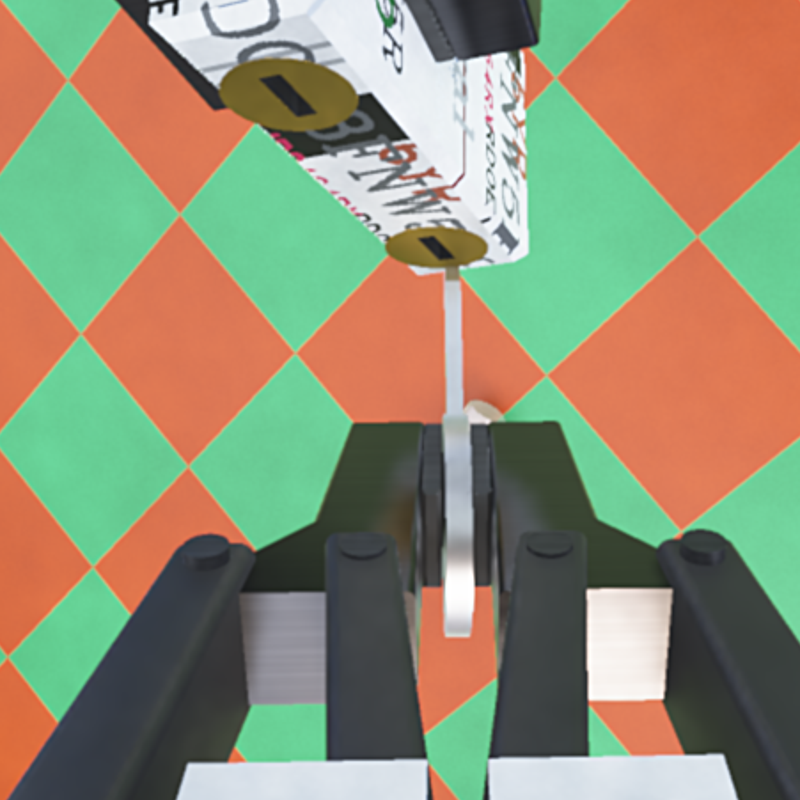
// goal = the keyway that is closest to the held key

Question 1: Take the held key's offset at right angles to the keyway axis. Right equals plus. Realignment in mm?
-2 mm
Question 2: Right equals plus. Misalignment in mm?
2 mm
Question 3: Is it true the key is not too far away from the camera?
No
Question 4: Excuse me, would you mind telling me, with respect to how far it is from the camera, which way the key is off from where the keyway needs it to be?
Too far from the camera
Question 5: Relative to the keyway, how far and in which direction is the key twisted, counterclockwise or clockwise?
It's twisted 22° clockwise.
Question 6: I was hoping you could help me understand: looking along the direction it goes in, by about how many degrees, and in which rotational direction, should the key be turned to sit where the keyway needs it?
22° counterclockwise
